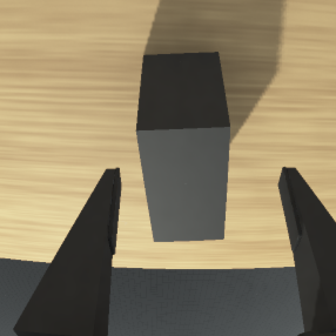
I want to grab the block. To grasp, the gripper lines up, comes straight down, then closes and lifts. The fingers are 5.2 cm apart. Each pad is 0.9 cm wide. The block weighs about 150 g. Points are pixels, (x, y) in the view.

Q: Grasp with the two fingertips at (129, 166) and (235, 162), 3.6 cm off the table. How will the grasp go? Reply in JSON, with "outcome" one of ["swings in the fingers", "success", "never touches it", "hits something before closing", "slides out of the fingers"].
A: {"outcome": "success"}
